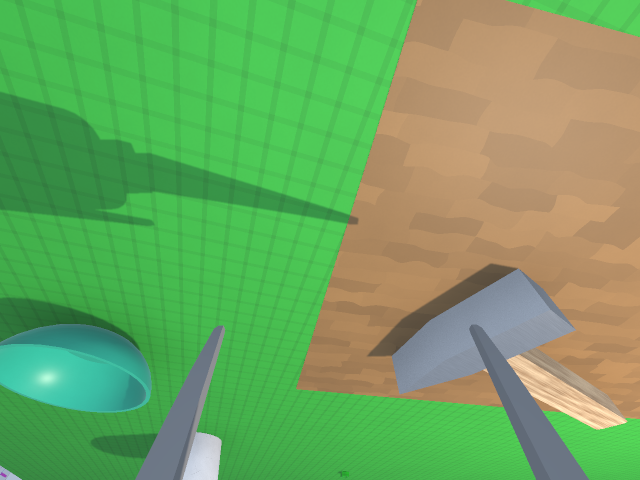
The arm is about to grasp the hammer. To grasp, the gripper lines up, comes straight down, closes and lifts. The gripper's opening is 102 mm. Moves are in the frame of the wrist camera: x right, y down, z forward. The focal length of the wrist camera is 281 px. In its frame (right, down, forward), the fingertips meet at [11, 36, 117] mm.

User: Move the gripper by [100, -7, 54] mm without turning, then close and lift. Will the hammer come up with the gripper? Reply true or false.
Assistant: false

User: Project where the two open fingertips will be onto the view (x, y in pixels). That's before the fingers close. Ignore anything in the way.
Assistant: [418, 289] and [587, 288]
